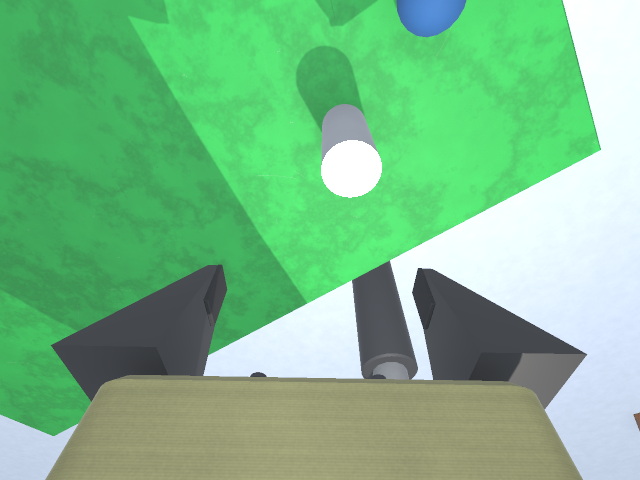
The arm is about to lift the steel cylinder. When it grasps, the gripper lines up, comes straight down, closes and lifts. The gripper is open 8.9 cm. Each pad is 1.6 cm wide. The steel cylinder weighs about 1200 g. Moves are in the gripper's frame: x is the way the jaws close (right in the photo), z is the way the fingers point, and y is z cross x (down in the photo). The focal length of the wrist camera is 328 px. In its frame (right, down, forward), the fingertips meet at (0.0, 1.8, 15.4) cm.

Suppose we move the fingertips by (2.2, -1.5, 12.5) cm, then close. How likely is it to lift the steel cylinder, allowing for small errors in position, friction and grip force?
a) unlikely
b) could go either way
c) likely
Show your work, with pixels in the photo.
Open fingertips: (291, 152) and (409, 154)
Their height above the table: 8.9 cm
Way in: clear.
The fingers overlap it by 1.8 cm from their tips.
Width at the pads: 4.3 cm
Once gripped, the pads press on it head-on.
Weight: about 1200 g
Center of mass: (347, 145), 0.6 cm horizontally from the middle of where it's gripped
The pads can hold that.
Answer: c
